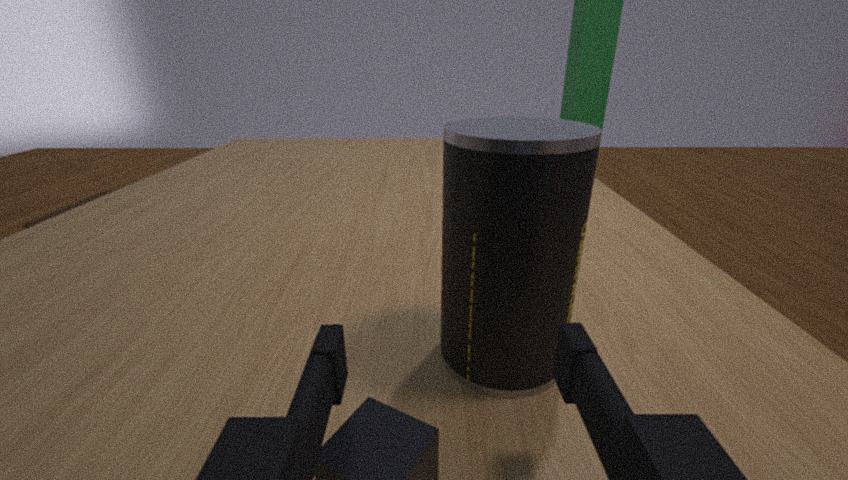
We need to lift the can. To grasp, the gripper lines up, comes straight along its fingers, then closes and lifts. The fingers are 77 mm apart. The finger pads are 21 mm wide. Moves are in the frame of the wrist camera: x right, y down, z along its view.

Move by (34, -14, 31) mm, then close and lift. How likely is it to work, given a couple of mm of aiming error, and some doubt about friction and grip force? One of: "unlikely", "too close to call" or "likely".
unlikely

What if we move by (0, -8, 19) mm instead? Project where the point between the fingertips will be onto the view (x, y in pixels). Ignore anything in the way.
(447, 318)

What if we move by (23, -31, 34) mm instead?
(497, 260)
